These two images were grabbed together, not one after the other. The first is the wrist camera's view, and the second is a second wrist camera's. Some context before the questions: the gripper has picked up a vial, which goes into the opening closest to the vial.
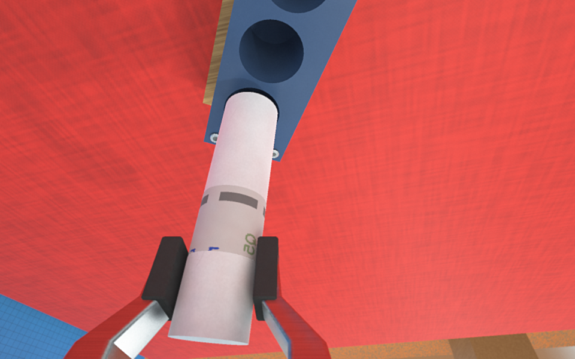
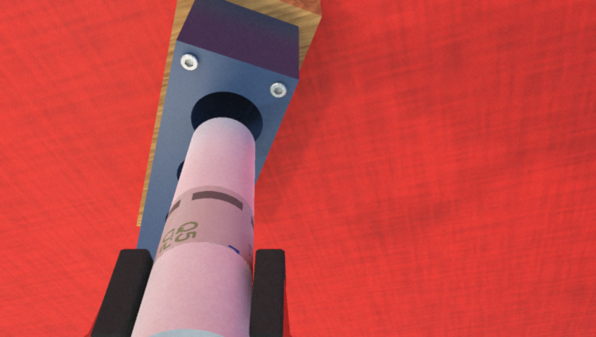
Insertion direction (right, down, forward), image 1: [0.00, -0.73, 0.69]
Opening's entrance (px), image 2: (227, 122)
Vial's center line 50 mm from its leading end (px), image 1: (232, 212)
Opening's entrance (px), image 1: (251, 112)
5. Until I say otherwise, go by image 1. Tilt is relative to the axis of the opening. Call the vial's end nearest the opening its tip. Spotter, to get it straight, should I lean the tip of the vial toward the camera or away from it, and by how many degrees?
Away from the camera, 12°
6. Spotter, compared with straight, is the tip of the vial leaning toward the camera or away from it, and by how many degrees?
Toward the camera, 12°
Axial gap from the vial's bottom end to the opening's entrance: 6.4 mm
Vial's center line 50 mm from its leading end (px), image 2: (210, 231)
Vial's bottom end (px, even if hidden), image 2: (223, 145)
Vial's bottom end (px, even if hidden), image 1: (252, 110)
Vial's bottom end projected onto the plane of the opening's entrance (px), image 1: (253, 102)
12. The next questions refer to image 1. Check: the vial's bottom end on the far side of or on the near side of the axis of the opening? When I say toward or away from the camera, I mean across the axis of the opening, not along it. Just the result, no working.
Near side
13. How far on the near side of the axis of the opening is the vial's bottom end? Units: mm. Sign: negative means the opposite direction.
5.7
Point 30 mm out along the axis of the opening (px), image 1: (245, 155)
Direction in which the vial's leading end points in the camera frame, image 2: [-0.08, -0.50, 0.86]
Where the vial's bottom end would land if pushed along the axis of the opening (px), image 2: (225, 134)
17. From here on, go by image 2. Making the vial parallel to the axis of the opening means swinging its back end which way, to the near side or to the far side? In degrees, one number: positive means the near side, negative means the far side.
-13
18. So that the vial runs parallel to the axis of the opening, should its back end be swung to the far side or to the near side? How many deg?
Far side, 13°
